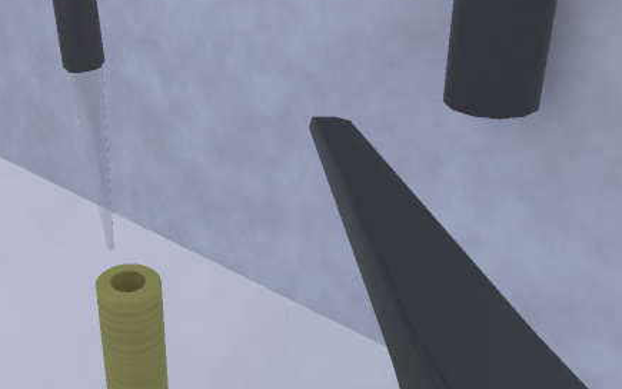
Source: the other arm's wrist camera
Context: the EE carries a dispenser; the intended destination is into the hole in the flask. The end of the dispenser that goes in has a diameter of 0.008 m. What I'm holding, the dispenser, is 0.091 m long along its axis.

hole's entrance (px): (128, 281)
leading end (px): (111, 248)
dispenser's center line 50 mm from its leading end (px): (80, 40)
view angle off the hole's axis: 55°
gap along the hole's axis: 6.1 mm
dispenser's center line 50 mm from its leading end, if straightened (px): (91, 44)
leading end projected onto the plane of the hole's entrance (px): (113, 270)
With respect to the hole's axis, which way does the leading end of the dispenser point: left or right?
right
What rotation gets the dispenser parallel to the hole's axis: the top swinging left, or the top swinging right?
right
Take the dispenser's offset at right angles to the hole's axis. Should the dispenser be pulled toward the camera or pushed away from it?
pulled
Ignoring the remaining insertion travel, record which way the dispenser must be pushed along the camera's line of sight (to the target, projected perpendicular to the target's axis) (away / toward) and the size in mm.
Toward, 5.1 mm
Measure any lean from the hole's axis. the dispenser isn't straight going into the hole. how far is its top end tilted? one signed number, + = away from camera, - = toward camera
+6°
